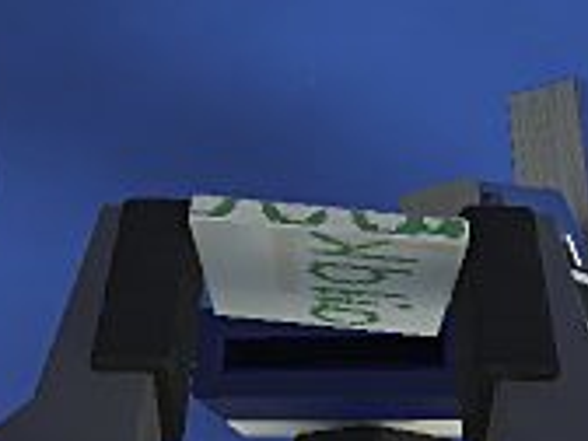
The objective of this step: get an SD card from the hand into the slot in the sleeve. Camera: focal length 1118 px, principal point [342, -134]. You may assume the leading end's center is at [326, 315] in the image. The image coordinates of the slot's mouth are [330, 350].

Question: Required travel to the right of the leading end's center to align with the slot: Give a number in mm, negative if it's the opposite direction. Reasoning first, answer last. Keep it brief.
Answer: Leading end at [326, 315], slot at [330, 350]
Gap along the axis ≈ 7.1 mm
Pushed straight in, it lands at [337, 332]
Its miss has a component of 7.1 px to the right
Scale that way ≈ 8.68 px/mm
Offset = 7.1 / 8.68 = 0.8 mm
=> -0.8
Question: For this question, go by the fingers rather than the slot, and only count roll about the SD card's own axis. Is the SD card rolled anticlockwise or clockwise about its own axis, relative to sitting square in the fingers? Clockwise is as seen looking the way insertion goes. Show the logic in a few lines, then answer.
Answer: Across its leading end, its midline runs from [217, 305] to [436, 326]
Square in the fingers, that would run from [216, 313] to [436, 318]
So it's rolled about 4° clockwise
=> clockwise
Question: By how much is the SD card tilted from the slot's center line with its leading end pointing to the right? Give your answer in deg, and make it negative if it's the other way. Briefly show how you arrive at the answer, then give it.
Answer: Leading end at [326, 315]
30 mm back along its center line: [328, 225]
If it were straight, that would be at [265, 225]
The difference has a component of 62.4 px to the right
At about 11.23 px/mm, that's 62.4 / 11.23 = 5.6 mm
Its rear end leans asin(5.6 / 30) = 11° that way, so its leading end points to the left
=> -11
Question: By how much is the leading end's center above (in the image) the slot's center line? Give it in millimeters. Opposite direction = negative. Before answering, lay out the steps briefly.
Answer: Leading end at [326, 315], slot at [330, 350]
Gap along the axis ≈ 7.1 mm
Pushed straight in, it lands at [337, 332]
Its miss has a component of 17.5 px toward the top of the picture
Scale that way ≈ 9.31 px/mm
Offset = 17.5 / 9.31 = 1.9 mm
=> +1.9
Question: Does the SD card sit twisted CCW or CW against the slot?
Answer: It sits twisted 4° CW.
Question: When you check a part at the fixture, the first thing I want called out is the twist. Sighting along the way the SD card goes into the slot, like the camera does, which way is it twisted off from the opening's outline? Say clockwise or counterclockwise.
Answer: clockwise
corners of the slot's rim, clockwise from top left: [223, 336], [441, 332], [442, 364], [220, 367]
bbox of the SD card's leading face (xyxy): [215, 295, 436, 337]
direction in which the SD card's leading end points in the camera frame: [-0.02, 0.59, 0.81]
